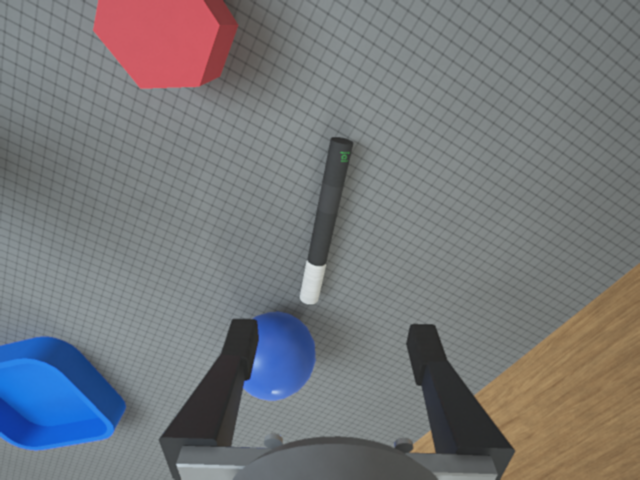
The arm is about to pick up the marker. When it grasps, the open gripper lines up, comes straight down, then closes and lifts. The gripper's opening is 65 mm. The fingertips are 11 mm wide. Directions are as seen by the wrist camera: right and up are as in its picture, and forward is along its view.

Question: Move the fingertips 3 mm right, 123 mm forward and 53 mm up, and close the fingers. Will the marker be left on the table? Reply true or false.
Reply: false

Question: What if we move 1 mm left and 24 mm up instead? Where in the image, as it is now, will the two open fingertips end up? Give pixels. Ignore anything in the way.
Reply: (255, 273) and (404, 278)

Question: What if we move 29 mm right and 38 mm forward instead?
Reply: (324, 312) and (444, 315)

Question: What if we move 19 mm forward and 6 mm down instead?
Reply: (265, 333) and (398, 337)

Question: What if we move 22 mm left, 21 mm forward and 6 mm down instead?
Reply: (220, 330) and (351, 334)

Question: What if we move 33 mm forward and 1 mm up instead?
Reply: (269, 311) and (392, 315)

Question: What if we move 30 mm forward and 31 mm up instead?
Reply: (268, 256) and (393, 260)

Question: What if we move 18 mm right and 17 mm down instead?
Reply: (298, 367) and (447, 372)

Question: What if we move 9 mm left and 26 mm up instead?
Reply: (237, 269) and (385, 273)
